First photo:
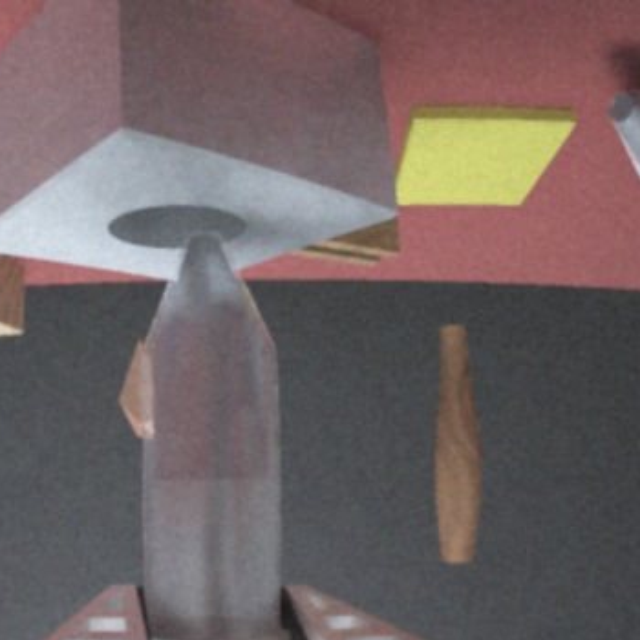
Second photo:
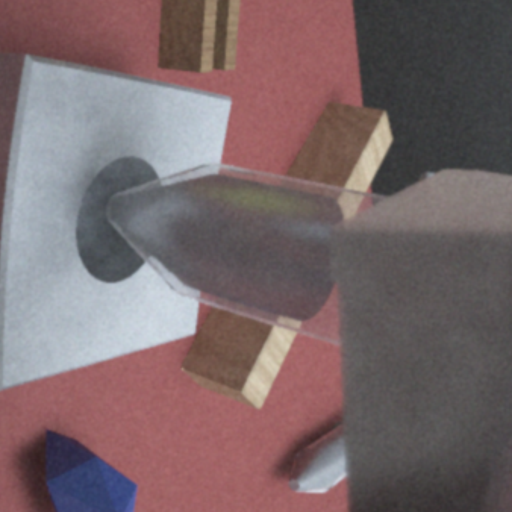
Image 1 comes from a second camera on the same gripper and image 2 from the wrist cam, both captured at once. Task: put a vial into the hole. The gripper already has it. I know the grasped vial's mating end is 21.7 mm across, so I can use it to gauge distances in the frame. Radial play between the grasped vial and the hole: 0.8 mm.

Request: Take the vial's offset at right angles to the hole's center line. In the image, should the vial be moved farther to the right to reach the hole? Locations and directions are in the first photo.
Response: No
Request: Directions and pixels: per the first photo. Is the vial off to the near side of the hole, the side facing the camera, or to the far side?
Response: near
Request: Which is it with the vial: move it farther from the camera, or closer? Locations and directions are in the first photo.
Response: Move it farther from the camera, 1.5 mm.
